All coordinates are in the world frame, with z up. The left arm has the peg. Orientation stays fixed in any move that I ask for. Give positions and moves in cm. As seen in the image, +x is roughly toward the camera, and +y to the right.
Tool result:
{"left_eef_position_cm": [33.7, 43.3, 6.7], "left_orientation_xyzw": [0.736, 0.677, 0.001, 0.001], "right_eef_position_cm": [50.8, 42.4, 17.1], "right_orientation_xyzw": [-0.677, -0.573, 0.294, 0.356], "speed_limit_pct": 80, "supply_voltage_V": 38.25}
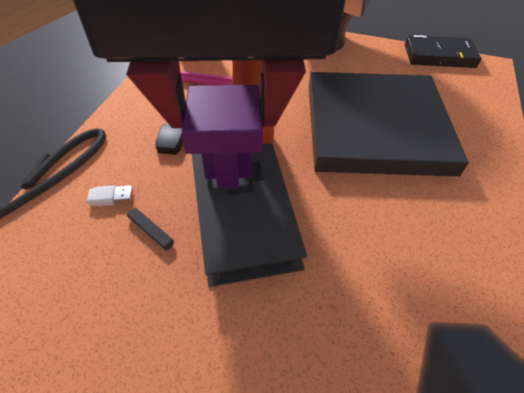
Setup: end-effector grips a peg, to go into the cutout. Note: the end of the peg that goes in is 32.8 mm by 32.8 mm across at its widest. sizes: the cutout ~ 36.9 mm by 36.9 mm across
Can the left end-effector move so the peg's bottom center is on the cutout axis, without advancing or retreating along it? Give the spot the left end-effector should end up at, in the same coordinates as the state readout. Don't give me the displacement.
[33.8, 43.9, 6.7]
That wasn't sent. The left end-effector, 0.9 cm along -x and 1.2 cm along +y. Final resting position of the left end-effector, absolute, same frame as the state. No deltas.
[32.8, 44.5, 6.7]
